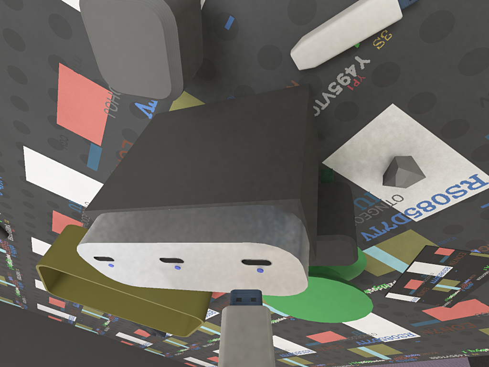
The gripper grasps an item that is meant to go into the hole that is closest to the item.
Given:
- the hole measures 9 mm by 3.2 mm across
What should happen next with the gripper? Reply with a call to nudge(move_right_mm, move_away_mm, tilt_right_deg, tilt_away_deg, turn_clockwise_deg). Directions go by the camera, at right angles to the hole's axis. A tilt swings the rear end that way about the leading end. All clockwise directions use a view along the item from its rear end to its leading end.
nudge(1.2, 1.1, -10, 18, -16)
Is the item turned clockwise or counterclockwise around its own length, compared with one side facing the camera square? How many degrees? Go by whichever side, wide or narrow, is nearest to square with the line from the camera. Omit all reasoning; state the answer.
0 degrees
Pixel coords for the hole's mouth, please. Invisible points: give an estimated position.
[256, 262]
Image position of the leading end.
[246, 292]
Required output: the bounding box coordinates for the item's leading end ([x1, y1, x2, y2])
[230, 288, 261, 295]
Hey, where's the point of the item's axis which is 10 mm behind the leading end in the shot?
[246, 327]
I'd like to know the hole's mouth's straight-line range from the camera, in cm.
8.4 cm
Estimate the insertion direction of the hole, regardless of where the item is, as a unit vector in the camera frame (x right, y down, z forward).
[0.19, -0.71, 0.67]
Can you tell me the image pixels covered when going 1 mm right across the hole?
3.5
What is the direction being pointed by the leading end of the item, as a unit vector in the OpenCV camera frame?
[0.00, -0.49, 0.87]
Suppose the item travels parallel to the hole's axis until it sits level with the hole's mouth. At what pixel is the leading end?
[252, 259]
